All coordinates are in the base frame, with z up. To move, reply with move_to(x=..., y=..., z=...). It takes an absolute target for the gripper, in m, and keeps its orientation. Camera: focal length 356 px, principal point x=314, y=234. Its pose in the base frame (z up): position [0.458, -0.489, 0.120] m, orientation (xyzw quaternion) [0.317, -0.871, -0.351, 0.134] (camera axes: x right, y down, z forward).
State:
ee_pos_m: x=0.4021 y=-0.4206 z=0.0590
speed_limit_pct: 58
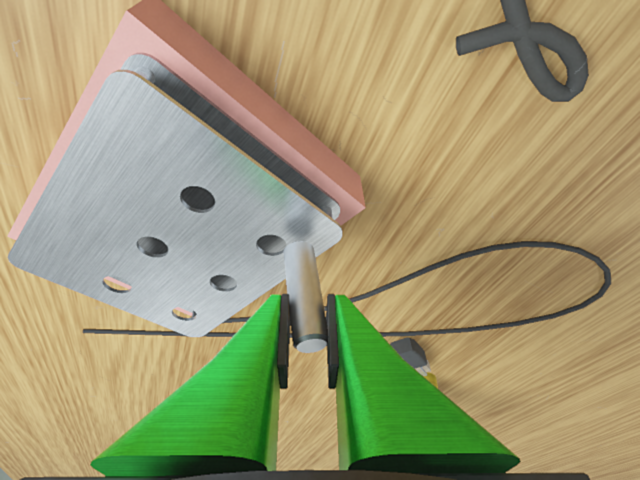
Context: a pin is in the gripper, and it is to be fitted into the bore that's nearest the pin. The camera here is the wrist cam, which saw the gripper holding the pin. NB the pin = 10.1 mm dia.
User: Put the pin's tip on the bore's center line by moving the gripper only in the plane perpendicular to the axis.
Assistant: move_to(x=0.4075, y=-0.4121, z=0.0590)

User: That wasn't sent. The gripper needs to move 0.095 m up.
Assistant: move_to(x=0.4021, y=-0.4206, z=0.1540)
